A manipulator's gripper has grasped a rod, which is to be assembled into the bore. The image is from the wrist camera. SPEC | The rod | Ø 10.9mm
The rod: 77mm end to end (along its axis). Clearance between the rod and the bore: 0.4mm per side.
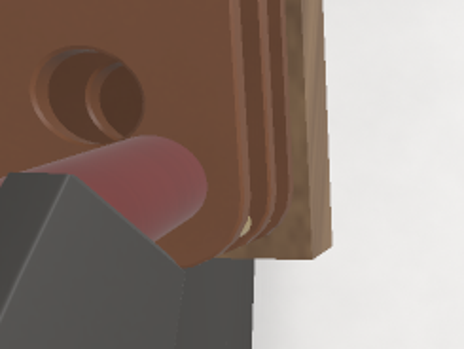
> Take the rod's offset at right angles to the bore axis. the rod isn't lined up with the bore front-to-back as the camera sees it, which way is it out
forward, toward the camera
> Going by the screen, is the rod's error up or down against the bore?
The error is down on the screen.
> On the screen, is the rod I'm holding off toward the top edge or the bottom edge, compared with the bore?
bottom
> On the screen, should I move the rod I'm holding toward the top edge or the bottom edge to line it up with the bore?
top
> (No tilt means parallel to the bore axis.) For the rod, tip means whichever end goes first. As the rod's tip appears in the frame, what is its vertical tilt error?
Tip tilted up
